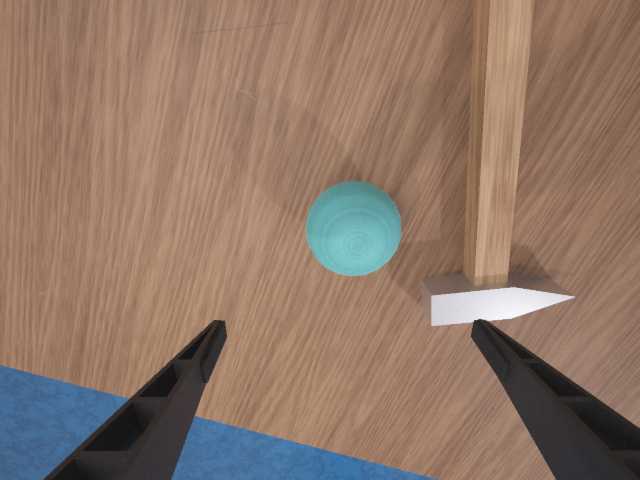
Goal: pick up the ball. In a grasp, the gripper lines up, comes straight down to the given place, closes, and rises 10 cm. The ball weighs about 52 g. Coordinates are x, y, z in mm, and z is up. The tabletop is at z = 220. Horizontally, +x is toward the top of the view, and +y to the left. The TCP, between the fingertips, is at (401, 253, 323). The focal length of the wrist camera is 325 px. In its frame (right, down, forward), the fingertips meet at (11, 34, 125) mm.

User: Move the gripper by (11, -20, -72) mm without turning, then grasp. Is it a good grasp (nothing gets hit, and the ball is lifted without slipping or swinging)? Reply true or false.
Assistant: true

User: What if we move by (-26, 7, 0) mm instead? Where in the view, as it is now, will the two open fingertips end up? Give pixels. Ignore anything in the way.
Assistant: (215, 380) and (444, 380)

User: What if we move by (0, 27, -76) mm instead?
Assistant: (215, 250) and (371, 250)

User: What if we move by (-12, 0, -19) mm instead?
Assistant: (240, 324) and (449, 323)

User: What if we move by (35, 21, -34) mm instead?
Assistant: (191, 215) and (404, 214)

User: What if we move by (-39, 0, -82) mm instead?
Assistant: (266, 301) and (408, 300)

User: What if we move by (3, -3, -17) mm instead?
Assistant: (244, 298) and (464, 297)

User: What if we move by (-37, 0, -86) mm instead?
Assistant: (267, 296) and (407, 295)

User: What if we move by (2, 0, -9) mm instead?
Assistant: (231, 311) and (463, 310)
